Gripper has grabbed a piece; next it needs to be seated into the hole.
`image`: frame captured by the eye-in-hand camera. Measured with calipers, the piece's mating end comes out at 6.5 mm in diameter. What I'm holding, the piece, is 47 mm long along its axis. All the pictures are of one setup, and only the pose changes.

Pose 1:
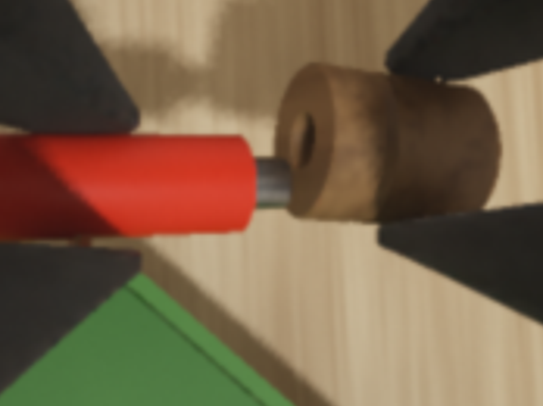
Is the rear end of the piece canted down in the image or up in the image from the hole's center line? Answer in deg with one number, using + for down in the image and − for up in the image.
6
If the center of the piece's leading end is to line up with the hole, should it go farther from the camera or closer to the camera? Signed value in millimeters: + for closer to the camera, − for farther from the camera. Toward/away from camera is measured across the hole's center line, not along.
0

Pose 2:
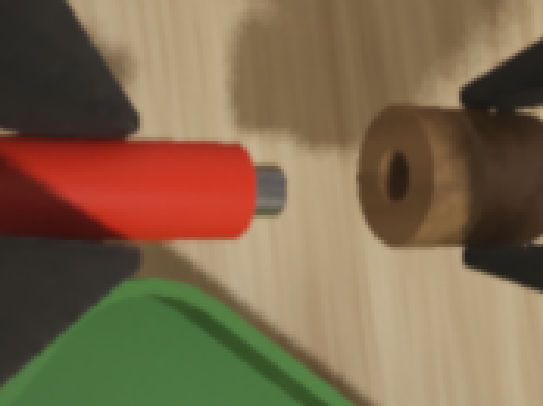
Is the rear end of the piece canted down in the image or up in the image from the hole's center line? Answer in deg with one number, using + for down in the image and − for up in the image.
0
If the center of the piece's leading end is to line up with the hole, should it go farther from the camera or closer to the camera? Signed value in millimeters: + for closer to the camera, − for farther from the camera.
-2
